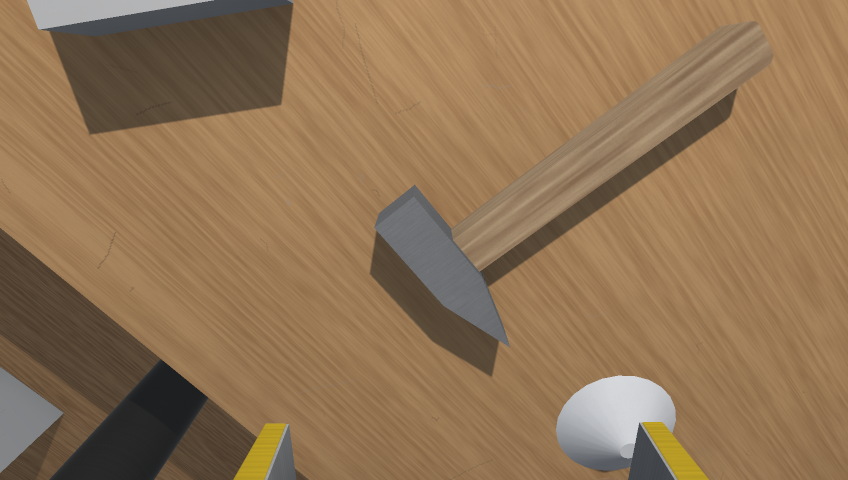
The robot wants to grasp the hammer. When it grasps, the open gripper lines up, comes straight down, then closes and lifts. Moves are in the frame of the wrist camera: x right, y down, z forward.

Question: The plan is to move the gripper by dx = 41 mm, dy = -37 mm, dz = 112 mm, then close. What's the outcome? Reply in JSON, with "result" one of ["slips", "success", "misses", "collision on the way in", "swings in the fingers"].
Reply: {"result": "collision on the way in"}
